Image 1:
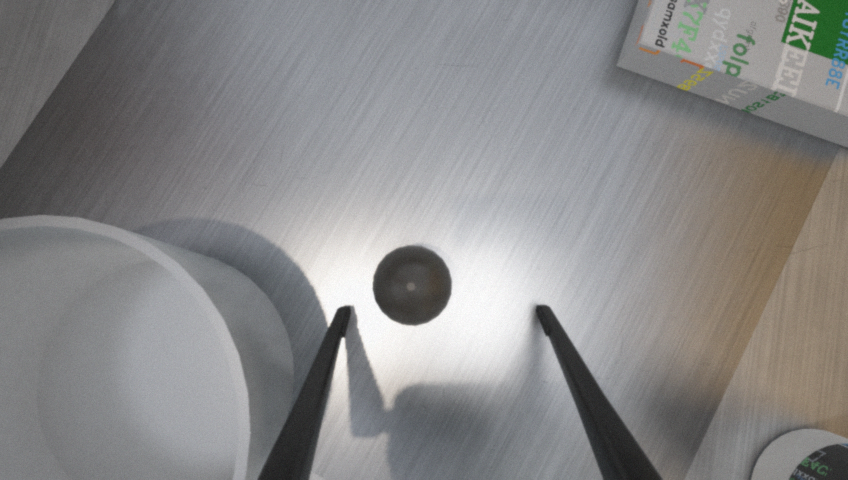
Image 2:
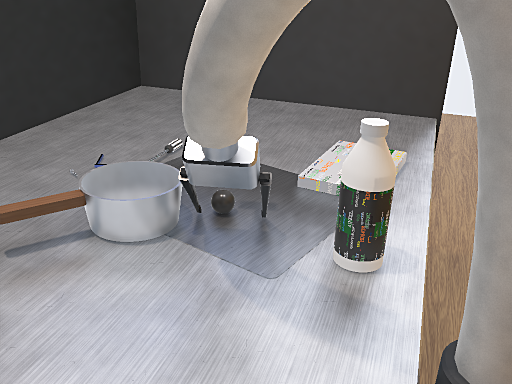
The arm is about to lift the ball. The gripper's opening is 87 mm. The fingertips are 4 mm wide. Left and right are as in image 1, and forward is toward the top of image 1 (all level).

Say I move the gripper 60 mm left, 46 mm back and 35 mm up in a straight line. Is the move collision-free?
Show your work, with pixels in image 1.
Path of the gripper's tip: [443, 308] to [284, 443]
Height above the table: 4 mm to 38 mm
After 13 mm, a finger hits the pan at [242, 464].
Answer: No.
